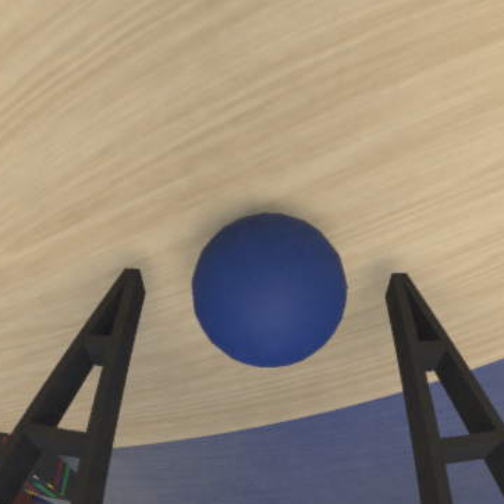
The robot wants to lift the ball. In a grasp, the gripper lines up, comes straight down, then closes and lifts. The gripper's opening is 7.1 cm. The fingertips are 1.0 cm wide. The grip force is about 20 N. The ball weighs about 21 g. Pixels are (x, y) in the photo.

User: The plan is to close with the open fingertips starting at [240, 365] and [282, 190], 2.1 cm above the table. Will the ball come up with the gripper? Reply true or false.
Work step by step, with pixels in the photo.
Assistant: Way in: clear.
The fingers overlap it by 2.0 cm from their tips.
Width at the pads: 3.9 cm
Once gripped, the pads press on it head-on.
Weight: about 21 g
Center of mass: [269, 290], 0.3 cm horizontally from the middle of where it's gripped
The pads can hold that.
Answer: true
